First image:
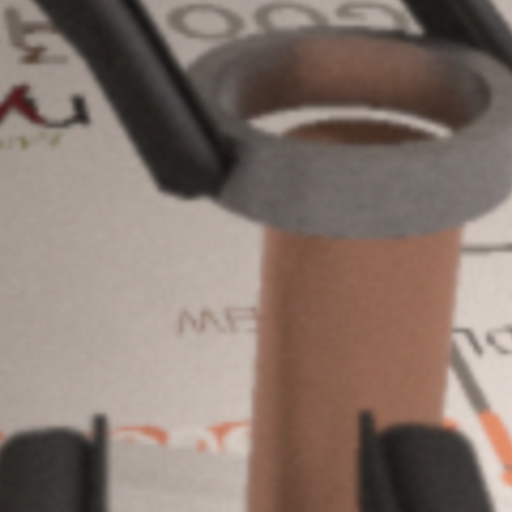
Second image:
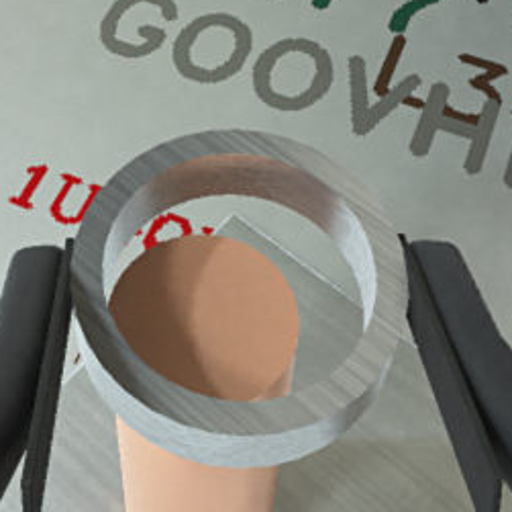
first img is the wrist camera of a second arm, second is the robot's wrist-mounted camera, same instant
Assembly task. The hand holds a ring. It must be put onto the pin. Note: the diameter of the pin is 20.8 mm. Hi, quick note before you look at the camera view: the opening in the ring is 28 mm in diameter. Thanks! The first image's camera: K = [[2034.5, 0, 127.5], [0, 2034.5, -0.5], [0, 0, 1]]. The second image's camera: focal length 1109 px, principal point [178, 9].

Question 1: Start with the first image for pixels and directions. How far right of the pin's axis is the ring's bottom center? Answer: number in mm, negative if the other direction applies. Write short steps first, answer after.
Bottom at [347, 163], pin at [368, 159]
Gap along the axis ≈ 0.8 mm
Pushed straight on, it lands at [347, 169]
Its miss has a component of 20.3 px left
Scale that way ≈ 9.81 px/mm
Offset = 20.3 / 9.81 = 2.1 mm
Answer: -2.1
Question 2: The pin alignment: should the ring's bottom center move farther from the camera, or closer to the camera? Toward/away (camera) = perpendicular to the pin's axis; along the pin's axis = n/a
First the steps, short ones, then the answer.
The first image: bottom at [347, 163], pin at [368, 159]
The second image: bottom at [234, 305], pin at [202, 317]
Let g be the gap along the axis, d the offset away from the first image's camera, and s the offset to the right in the first image
s ≈ -2.1 mm
In the first image it looks -0.6 mm out along the axis: 0.9 g + 0.43 d = -0.6
In the second image it looks 1.3 mm out along the axis: 0.47 g - 0.7 d + 0.54 s = 1.3
Solving: g = 0.8 mm, d = -3.0 mm
Answer: farther
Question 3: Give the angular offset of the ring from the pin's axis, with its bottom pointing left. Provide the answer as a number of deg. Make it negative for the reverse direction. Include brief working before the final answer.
Bottom at [347, 163]
10 mm back along its center line: [351, 72]
If it were straight, that would be at [355, 72]
The difference has a component of 3.6 px left
At about 10.05 px/mm, that's 3.6 / 10.05 = 0.4 mm
Its top leans asin(0.4 / 10) = 2° that way, so its bottom points right
Answer: -2
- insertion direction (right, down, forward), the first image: [-0.03, 0.93, 0.36]
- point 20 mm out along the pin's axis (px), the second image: [204, 214]
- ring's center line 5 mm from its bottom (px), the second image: [237, 283]
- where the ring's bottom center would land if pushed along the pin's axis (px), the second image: [234, 309]
